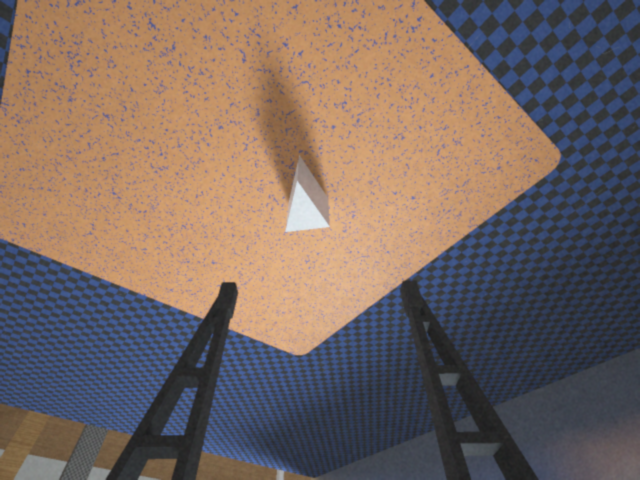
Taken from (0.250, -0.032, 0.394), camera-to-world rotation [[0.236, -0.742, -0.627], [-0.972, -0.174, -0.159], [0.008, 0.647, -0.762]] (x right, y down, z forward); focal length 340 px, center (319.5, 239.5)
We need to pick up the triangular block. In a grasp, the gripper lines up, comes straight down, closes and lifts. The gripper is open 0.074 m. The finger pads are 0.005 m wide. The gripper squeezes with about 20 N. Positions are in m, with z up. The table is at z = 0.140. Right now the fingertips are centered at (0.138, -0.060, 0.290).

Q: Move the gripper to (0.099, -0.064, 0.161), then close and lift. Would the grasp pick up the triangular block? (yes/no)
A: yes

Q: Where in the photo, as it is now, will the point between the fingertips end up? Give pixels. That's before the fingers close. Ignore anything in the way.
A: (312, 199)

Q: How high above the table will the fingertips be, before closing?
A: 0.021 m
